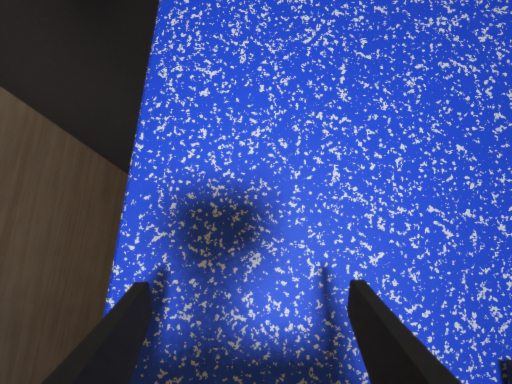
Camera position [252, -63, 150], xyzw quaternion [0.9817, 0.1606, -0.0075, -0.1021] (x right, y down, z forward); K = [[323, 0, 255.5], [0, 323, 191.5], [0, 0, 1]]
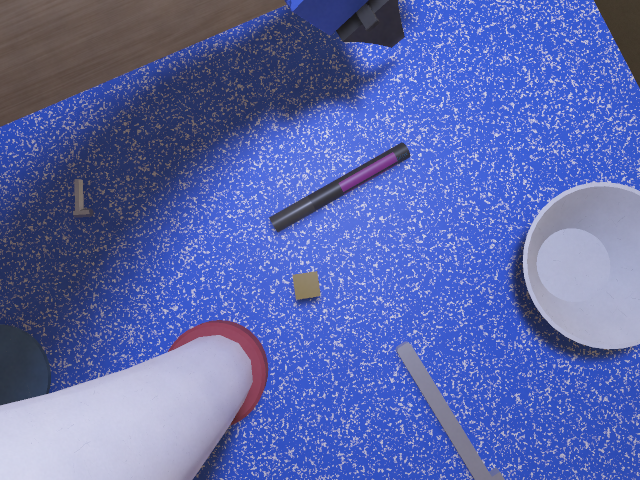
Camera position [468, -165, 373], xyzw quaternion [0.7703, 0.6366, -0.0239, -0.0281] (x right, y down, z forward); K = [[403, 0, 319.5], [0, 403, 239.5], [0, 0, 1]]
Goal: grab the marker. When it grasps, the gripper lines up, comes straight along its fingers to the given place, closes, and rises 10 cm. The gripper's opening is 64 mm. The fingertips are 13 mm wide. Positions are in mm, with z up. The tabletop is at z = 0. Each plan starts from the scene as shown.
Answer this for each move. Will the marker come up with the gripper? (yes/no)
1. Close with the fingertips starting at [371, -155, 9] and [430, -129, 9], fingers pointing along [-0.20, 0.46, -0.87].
yes
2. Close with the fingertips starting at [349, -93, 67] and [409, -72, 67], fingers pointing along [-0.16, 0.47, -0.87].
no
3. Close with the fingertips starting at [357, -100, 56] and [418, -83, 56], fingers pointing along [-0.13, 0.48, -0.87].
no
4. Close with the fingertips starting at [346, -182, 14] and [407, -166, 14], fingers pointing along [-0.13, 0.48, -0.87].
no
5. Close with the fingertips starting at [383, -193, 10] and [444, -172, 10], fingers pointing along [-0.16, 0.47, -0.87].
yes
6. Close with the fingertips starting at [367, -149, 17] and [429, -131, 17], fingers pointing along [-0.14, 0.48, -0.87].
no
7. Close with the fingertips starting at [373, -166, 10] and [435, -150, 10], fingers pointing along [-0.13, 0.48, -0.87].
yes
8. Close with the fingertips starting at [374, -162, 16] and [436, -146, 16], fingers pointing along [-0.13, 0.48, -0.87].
no
